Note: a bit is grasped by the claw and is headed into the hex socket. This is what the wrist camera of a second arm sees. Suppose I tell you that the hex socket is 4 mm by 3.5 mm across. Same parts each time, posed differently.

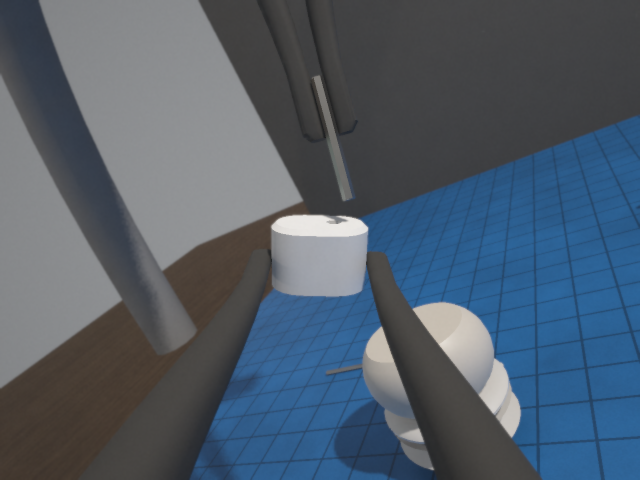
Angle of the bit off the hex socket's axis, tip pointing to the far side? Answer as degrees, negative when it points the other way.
-18
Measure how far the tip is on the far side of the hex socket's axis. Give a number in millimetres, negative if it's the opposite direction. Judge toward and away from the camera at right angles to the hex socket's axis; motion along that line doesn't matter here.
-0.4
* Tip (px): [349, 199]
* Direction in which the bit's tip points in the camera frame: [0.26, 0.97, -0.02]

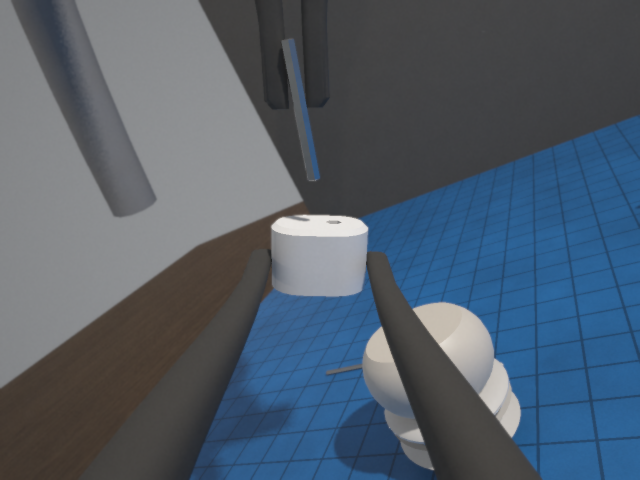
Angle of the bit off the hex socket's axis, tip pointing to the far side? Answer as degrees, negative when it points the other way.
+2
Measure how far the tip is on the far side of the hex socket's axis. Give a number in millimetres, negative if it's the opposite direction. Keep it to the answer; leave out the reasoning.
-2.3
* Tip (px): [313, 179]
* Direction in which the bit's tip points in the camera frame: [0.18, 0.93, 0.31]

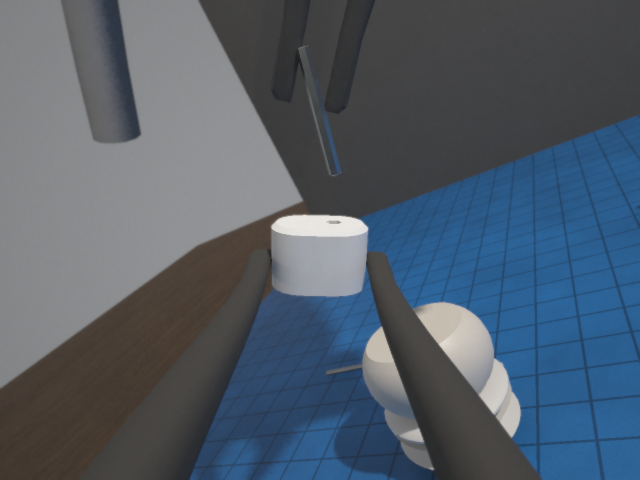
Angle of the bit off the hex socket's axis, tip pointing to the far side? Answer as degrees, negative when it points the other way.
+2
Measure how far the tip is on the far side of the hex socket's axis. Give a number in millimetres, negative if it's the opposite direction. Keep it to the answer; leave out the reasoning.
+6.6
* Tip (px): [335, 174]
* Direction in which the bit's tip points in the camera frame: [0.26, 0.92, 0.30]

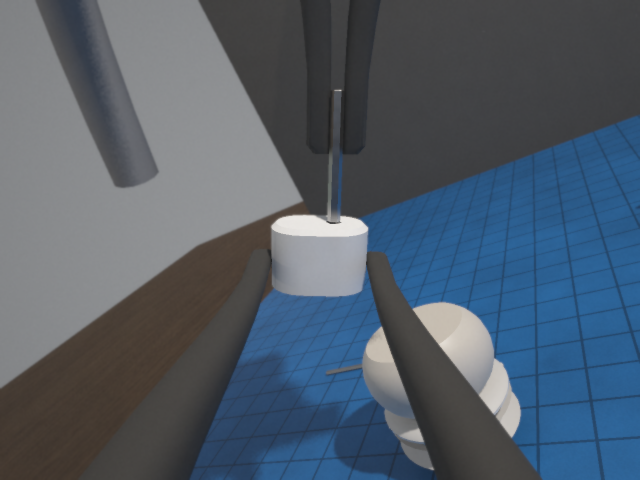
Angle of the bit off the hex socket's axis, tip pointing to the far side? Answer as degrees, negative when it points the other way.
0
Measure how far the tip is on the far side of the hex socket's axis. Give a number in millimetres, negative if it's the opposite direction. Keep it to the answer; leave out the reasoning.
0.0
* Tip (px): [333, 221]
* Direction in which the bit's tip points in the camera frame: [-0.02, 0.96, 0.29]

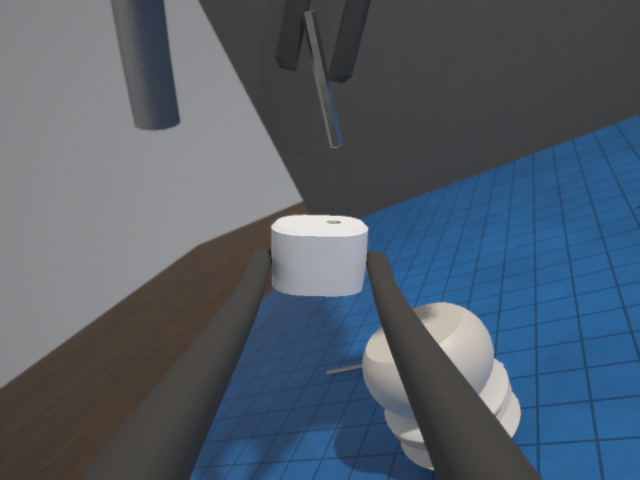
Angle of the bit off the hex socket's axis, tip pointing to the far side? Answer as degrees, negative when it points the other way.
0
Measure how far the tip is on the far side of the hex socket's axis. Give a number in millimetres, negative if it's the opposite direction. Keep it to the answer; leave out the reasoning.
+4.8
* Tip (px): [336, 147]
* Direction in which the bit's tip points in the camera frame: [0.22, 0.94, 0.27]

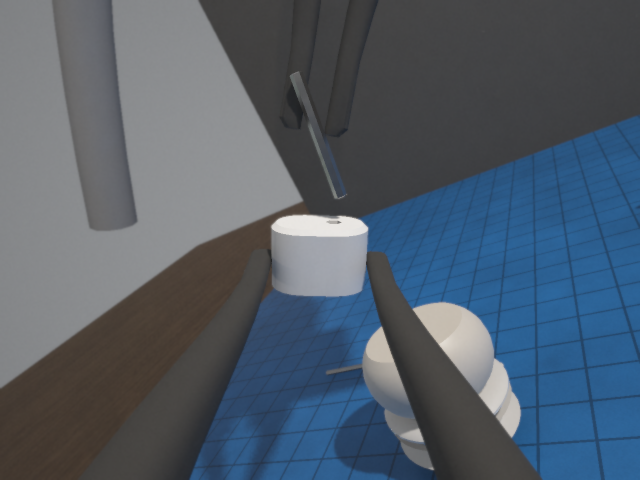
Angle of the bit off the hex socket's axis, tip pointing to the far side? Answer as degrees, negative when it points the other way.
0
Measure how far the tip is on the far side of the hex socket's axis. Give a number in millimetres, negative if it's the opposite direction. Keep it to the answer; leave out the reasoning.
+2.4
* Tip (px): [340, 196]
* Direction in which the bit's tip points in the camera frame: [0.35, 0.90, 0.26]

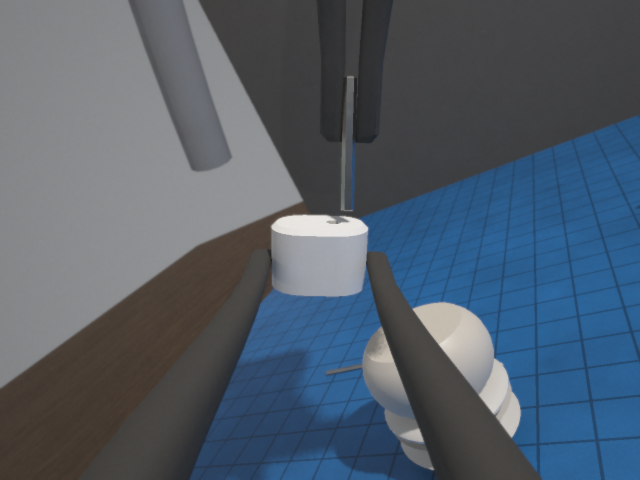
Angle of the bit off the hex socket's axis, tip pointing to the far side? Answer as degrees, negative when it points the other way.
-4
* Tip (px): [347, 210]
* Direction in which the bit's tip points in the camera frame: [-0.01, 0.97, 0.22]

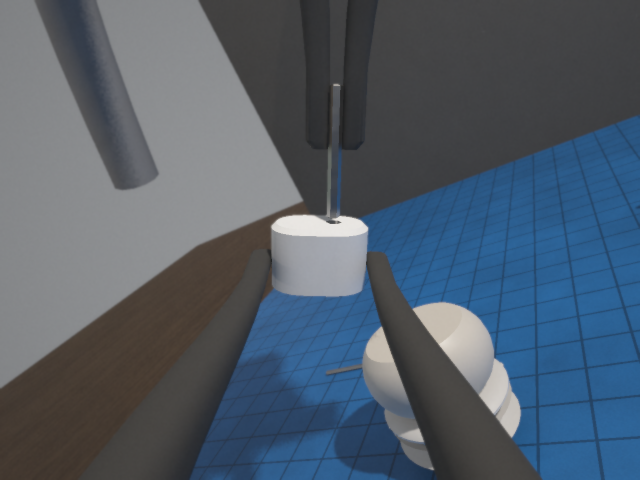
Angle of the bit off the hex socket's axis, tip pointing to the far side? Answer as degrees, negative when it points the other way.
0
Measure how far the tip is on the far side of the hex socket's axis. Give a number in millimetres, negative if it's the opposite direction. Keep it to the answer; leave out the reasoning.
0.0
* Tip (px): [333, 217]
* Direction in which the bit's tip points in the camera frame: [-0.02, 0.96, 0.29]
